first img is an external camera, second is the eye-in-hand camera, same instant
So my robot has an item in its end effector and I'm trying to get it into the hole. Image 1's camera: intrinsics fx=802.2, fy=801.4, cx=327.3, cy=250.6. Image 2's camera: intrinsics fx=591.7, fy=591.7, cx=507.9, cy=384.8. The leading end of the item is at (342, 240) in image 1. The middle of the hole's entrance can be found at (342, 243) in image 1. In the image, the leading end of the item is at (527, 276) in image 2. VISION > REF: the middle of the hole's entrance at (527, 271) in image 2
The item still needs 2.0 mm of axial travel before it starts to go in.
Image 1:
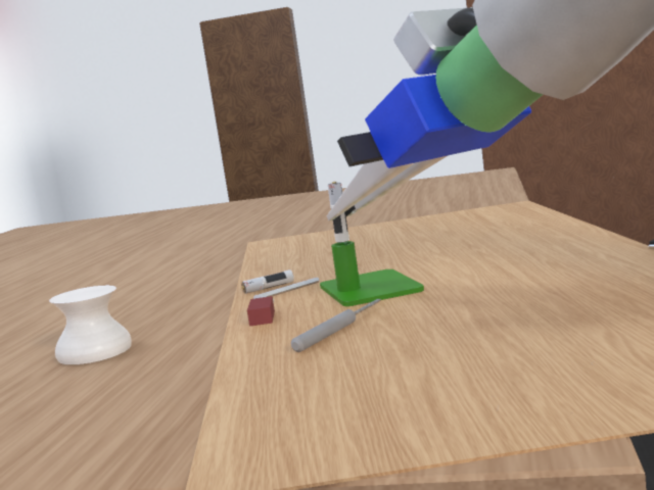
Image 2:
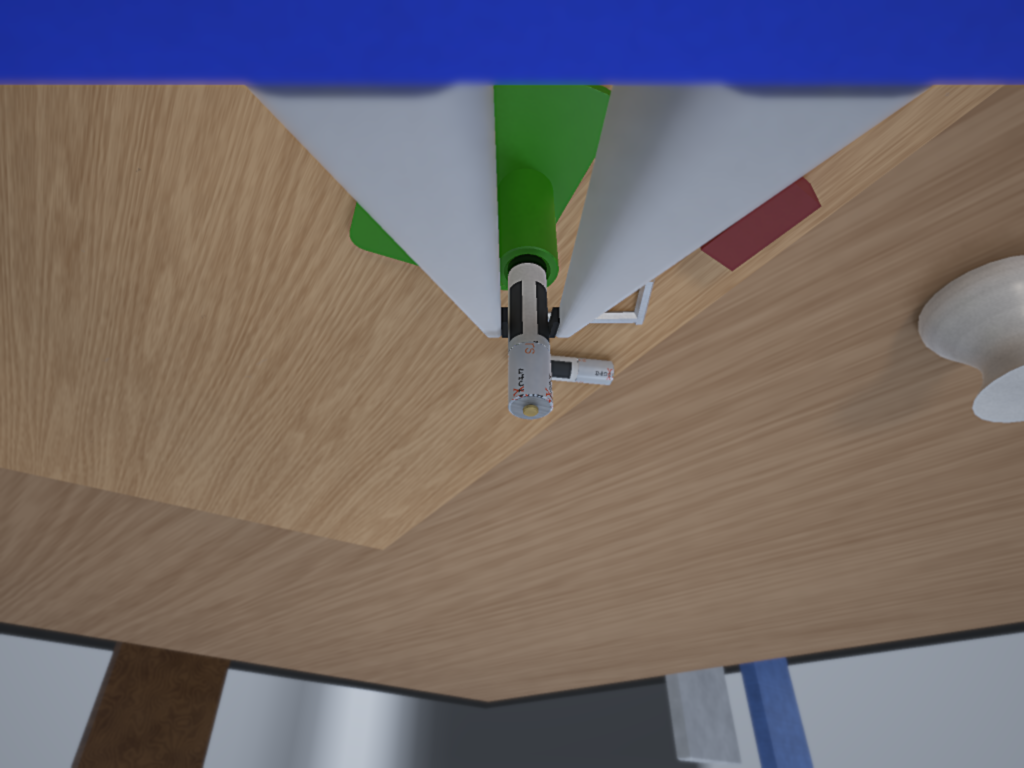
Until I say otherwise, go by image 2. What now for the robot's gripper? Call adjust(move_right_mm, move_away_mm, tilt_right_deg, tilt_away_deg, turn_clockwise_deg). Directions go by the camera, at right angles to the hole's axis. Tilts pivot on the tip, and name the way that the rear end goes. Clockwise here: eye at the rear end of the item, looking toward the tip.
adjust(0.1, 0.1, 0, 0, 0)

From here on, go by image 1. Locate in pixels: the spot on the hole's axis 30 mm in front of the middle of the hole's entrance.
(337, 204)

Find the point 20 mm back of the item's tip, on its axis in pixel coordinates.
(338, 214)

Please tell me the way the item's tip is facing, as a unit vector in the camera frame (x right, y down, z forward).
[0.14, 0.97, 0.18]

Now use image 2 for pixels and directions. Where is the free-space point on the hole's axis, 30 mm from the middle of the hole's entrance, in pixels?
(529, 355)

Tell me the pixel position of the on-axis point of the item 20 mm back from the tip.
(528, 330)

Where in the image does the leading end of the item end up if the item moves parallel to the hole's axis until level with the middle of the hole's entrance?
(526, 271)

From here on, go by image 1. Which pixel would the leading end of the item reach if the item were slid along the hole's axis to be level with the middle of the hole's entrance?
(342, 243)
